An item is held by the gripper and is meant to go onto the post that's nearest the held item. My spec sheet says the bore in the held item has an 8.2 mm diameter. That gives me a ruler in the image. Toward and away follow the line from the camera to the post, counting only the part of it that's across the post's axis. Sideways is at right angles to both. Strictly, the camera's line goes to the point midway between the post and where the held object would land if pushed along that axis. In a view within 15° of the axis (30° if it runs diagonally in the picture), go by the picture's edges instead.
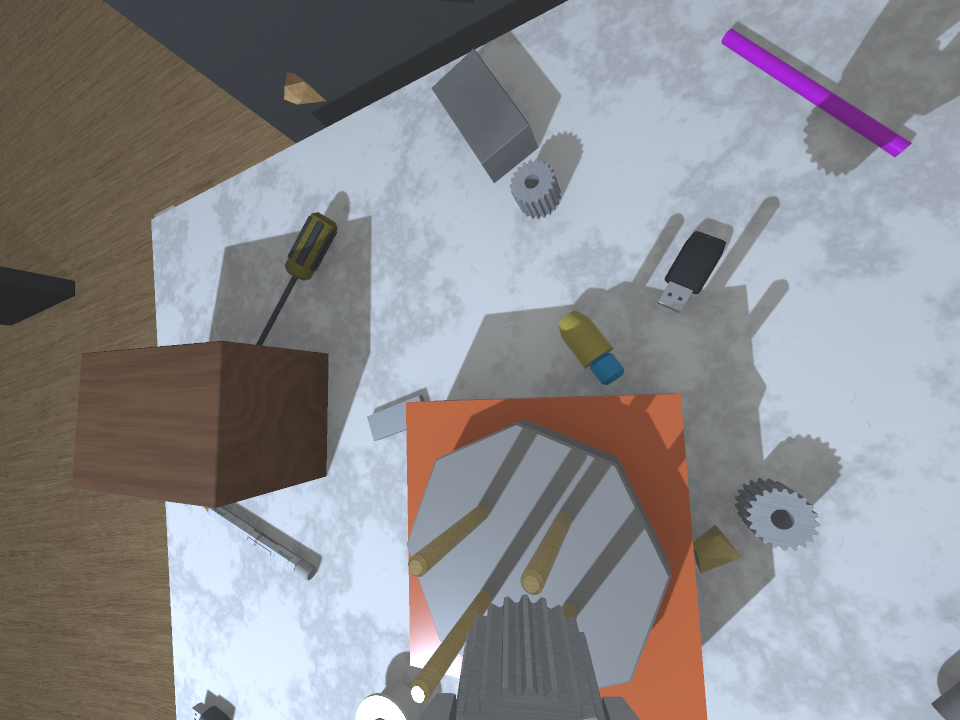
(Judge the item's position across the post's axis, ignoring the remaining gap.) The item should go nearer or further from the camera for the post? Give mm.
Nearer, 2 mm.
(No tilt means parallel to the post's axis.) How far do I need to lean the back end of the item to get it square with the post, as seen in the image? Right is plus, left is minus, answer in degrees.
-18°
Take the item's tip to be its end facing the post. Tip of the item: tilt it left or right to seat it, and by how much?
Right by 18°
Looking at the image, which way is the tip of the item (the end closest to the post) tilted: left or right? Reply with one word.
left
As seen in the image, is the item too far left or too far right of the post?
Too far right
